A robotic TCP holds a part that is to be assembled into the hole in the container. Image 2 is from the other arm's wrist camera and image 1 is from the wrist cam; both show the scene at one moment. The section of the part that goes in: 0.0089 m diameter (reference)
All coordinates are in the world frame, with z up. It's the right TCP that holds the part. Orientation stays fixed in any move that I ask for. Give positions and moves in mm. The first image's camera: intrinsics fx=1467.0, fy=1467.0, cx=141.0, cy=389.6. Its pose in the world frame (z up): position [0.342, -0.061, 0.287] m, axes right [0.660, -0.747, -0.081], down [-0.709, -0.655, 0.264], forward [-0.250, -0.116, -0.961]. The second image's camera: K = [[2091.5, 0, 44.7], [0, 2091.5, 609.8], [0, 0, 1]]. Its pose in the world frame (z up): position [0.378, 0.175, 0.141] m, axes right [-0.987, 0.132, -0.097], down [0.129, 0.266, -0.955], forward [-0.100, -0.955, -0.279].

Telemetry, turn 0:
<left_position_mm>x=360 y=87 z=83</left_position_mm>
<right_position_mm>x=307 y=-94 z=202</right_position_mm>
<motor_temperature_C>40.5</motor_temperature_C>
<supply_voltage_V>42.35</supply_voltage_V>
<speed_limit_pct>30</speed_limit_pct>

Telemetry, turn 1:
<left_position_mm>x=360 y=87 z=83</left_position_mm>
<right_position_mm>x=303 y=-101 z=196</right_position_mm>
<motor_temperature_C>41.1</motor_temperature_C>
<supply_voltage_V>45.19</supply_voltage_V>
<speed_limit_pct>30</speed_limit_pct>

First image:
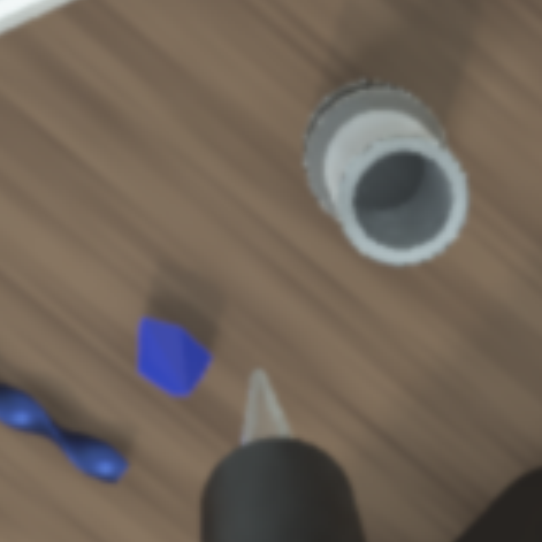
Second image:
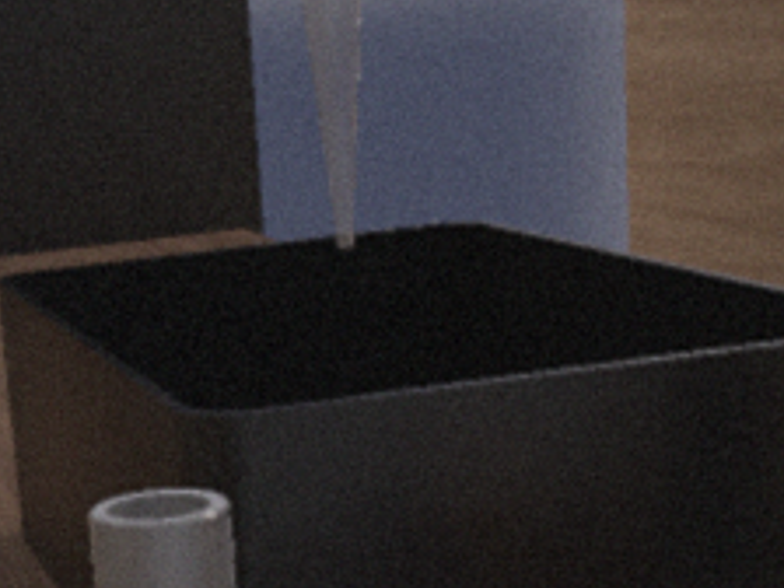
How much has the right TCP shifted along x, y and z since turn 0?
x=-4 y=-7 z=-6
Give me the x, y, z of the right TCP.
x=303 y=-101 z=196
